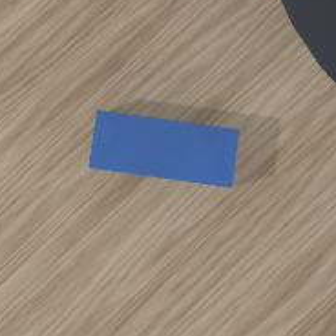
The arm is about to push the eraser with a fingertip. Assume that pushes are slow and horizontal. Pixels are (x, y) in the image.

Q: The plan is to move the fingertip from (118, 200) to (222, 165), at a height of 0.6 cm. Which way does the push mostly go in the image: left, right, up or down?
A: right

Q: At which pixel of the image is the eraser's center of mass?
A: (164, 149)

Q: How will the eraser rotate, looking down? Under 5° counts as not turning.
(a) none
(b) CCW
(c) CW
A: b
